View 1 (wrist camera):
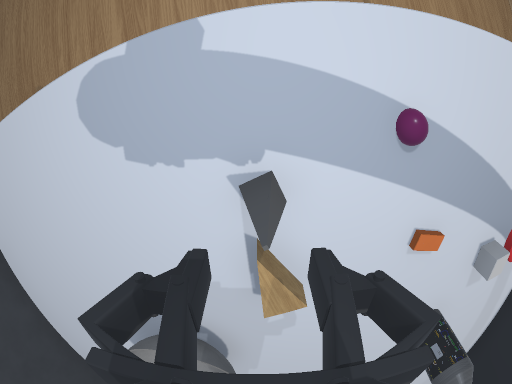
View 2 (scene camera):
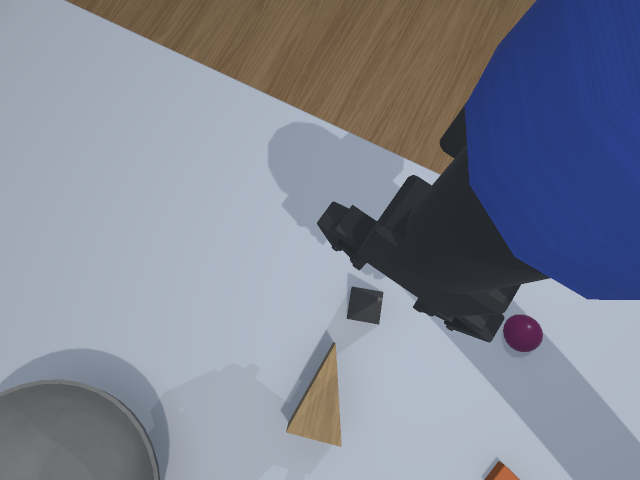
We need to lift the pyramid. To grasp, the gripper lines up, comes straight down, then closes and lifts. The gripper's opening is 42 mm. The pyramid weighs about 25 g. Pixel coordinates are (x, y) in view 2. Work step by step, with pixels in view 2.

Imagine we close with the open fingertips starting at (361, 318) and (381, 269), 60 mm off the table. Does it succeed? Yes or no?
Way in: clear.
The fingers overlap it by 19 mm from their tips.
Width at the pads: 11 mm
Once gripped, the pads press on it about 10° from head-on.
Weight: about 25 g
Center of mass: (368, 303), 2 mm horizontally from the middle of where it's gripped
The pads can hold that.
Answer: Yes
